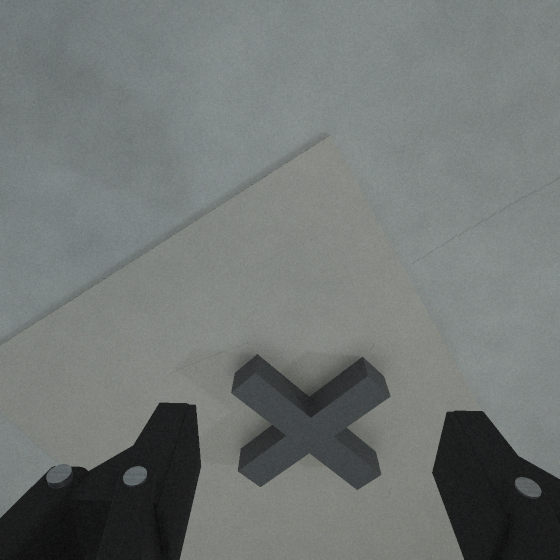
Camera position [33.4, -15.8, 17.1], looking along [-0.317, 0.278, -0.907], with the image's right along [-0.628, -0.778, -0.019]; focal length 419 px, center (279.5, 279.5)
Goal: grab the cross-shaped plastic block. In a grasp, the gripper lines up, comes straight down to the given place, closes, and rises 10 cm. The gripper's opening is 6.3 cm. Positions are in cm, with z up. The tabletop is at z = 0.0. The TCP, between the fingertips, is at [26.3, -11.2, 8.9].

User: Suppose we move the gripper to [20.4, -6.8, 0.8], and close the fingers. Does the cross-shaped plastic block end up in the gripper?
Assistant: Yes
